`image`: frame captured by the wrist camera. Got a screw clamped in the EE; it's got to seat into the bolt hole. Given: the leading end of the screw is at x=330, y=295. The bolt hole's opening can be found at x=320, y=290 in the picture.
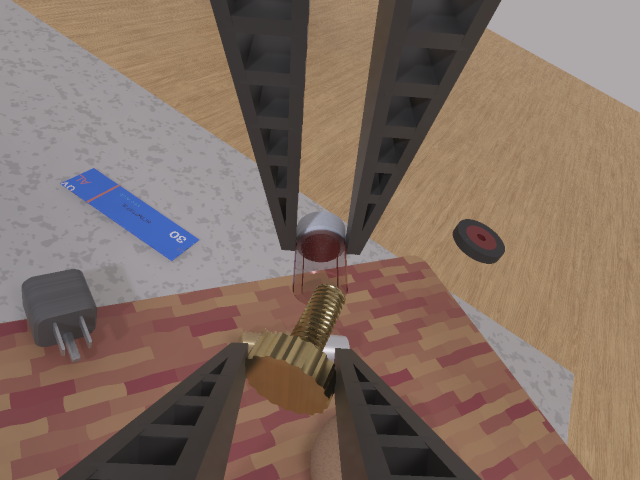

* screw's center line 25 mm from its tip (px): x=286, y=382
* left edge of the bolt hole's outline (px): x=301, y=290
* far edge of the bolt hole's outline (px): x=320, y=302
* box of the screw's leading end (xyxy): [315, 283, 346, 306]
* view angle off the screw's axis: 52°
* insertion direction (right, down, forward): [0.01, -0.68, 0.73]
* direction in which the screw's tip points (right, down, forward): [0.37, -0.63, 0.68]
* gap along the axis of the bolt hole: 0.0037 m
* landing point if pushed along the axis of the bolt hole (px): x=330, y=283

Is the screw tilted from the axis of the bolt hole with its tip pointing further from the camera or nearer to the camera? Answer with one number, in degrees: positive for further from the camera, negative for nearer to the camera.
0

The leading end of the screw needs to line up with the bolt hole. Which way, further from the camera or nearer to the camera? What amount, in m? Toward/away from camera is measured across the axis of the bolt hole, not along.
further, 0.0027 m

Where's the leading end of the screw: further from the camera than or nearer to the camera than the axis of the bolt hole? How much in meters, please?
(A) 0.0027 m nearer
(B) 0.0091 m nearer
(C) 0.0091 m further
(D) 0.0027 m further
A
